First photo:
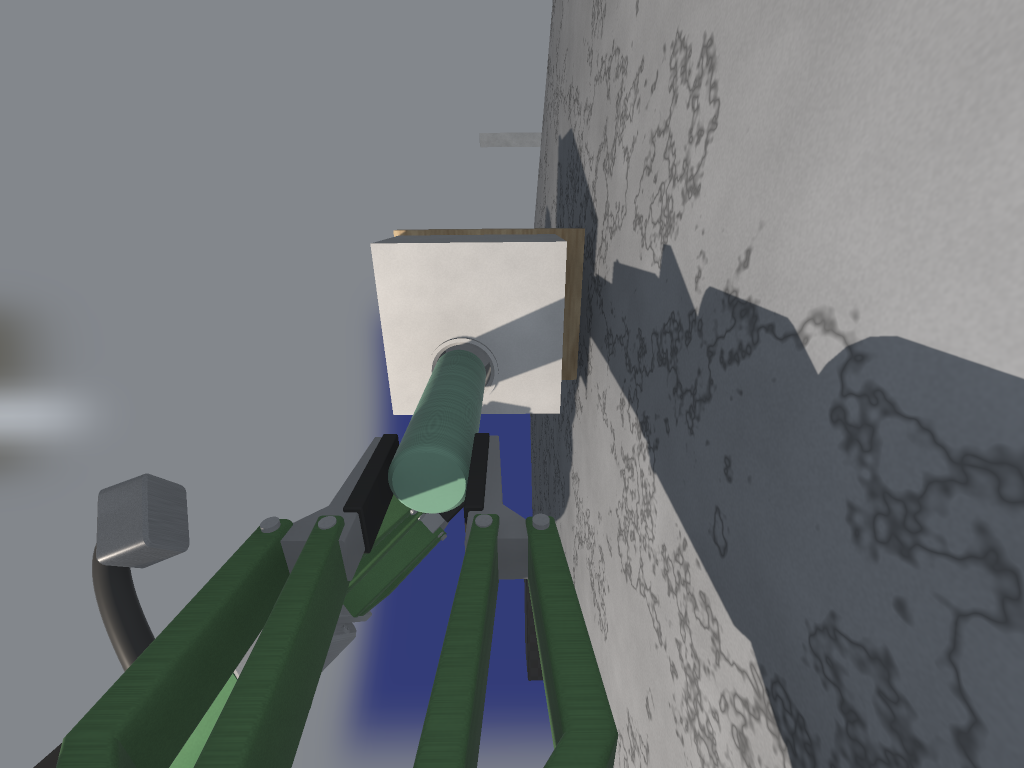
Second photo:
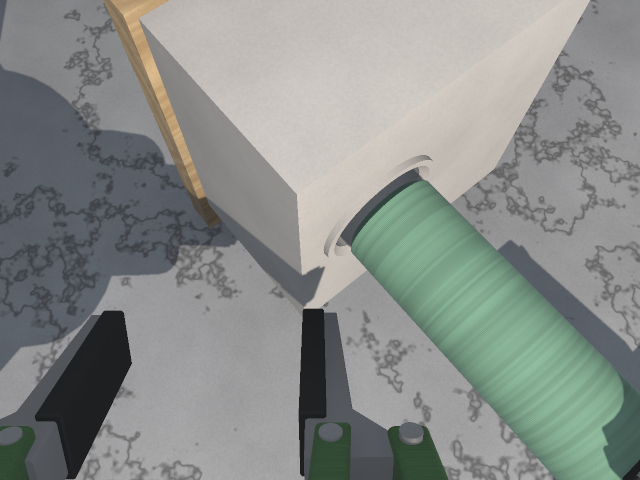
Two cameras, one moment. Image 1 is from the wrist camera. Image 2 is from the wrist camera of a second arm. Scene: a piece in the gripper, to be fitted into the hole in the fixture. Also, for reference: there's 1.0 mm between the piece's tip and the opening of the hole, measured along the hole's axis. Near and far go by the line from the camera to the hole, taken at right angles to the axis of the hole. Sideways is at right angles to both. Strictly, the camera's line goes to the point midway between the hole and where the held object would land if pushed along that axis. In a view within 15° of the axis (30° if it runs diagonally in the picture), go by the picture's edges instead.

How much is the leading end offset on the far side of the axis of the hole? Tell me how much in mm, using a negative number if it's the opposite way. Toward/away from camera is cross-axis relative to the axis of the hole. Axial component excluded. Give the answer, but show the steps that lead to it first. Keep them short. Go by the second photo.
The second photo: leading end at [385, 213], hole at [382, 212]
The first photo: leading end at [460, 372], hole at [463, 372]
Let g be the gap along the axis, d the offset away from the second photo's camera, and s the offset to the right in the second photo
s ≈ 0.5 mm
In the second photo it looks 0.7 mm out along the axis: 0.97 g + 0.25 d = 0.7
In the first photo it looks -1.3 mm across the axis (right is positive): 0.78 d - 0.63 s = -1.3
Solving: g = 1.0 mm, d = -1.3 mm
Answer: -1.3
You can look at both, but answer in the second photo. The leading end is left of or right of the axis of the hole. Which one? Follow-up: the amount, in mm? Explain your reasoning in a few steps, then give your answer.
Leading end at [385, 213], hole at [382, 212]
Gap along the axis ≈ 1.0 mm
Pushed straight in, it lands at [383, 210]
Its miss has a component of 1.8 px right
Scale that way ≈ 3.61 px/mm
Offset = 1.8 / 3.61 = 0.5 mm
Answer: right, 0.5 mm
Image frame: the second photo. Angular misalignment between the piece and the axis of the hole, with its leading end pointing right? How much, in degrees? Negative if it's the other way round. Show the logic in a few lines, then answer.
Leading end at [385, 213]
50 mm back along its center line: [517, 352]
If it were straight, that would be at [517, 352]
The difference has a component of 0.1 px left
At about 3.98 px/mm, that's 0.1 / 3.98 = 0.0 mm
Its tail end leans asin(0.0 / 50) = 0° that way
Answer: 0
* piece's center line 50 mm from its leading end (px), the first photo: [448, 413]
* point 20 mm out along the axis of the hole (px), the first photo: [459, 386]
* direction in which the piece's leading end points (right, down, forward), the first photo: [-0.01, -0.39, 0.92]
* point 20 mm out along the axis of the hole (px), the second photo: [431, 264]
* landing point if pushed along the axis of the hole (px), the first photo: [460, 372]
